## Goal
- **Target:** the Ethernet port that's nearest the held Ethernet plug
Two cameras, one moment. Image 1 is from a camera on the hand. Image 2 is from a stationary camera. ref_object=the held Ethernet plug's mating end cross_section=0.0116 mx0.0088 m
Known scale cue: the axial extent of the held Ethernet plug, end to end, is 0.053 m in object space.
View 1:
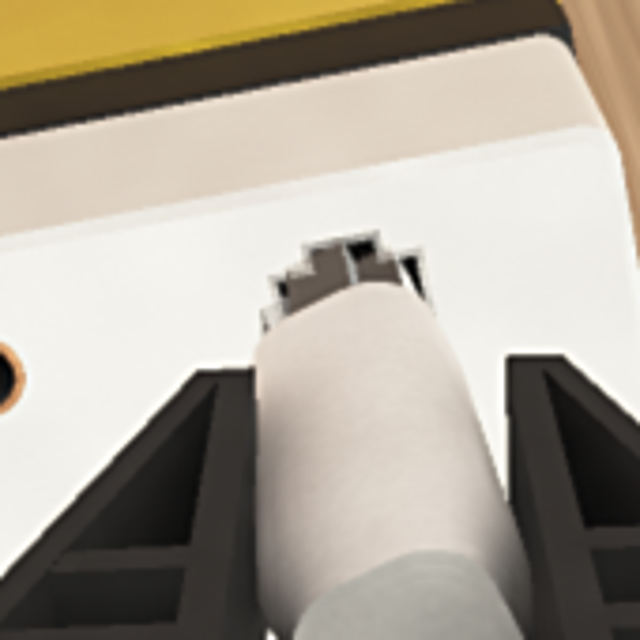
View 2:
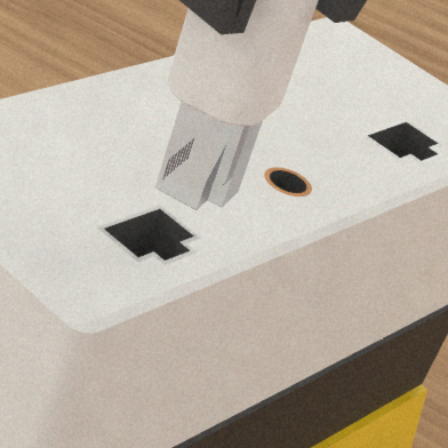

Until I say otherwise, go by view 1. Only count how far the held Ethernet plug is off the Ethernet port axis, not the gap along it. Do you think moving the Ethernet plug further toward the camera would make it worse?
Yes
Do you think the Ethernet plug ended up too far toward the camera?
Yes
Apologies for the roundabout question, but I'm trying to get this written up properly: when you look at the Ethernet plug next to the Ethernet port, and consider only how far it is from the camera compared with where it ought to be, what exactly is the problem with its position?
It's too close to the camera
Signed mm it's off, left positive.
0.9 mm
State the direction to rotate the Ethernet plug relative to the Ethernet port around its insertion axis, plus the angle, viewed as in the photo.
clockwise, 15°
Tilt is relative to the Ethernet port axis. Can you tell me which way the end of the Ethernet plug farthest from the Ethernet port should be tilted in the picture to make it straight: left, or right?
Left
